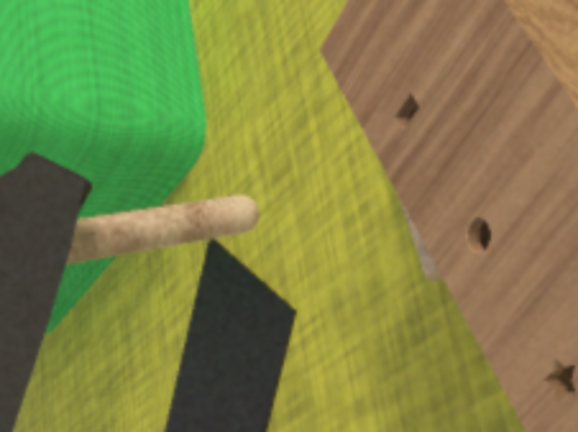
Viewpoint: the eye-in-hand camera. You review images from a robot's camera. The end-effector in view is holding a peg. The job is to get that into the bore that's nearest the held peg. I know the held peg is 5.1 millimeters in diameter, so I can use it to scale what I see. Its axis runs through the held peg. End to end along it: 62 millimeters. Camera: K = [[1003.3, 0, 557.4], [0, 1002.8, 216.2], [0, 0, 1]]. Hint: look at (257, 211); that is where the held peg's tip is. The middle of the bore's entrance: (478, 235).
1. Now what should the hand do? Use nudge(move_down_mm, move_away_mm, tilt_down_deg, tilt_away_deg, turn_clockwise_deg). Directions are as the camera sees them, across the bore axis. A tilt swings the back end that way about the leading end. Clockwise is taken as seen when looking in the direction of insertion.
nudge(3.5, 1.2, -9, -7, 0)

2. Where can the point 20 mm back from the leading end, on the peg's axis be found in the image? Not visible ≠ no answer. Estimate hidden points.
(101, 237)

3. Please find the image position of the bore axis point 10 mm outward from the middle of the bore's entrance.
(431, 235)

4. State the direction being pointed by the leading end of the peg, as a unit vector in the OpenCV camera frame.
[0.75, -0.16, 0.64]

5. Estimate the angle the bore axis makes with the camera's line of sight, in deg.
47.4°

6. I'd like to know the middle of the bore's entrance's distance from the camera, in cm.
16.6 cm

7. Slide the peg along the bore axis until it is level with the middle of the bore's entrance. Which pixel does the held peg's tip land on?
(483, 214)

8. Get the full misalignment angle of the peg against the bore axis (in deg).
11.6°
